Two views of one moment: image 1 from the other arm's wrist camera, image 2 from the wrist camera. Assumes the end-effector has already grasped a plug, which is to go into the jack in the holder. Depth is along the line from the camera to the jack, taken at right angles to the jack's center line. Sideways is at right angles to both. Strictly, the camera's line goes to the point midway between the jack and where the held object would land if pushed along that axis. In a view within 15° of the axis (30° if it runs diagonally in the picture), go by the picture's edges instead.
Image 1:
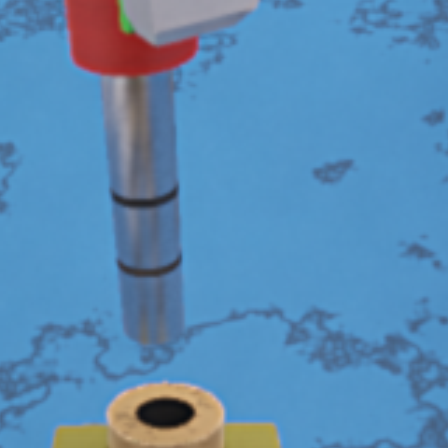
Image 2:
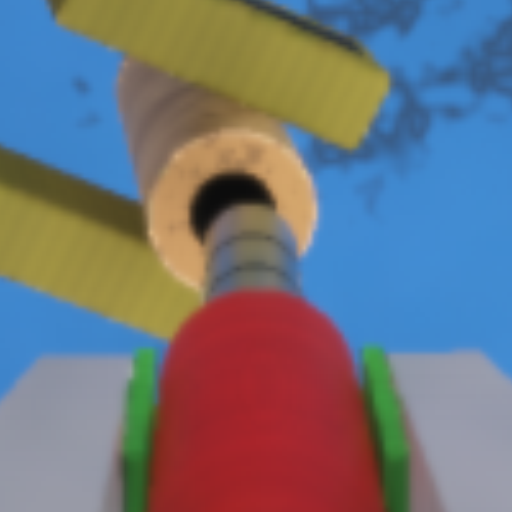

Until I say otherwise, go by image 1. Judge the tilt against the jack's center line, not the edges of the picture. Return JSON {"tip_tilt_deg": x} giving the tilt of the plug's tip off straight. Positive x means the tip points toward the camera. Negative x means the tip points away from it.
{"tip_tilt_deg": -9}

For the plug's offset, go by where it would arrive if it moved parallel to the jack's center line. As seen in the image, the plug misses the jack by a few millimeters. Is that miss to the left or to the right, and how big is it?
To the left, 1 mm

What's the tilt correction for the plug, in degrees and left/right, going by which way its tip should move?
2° left
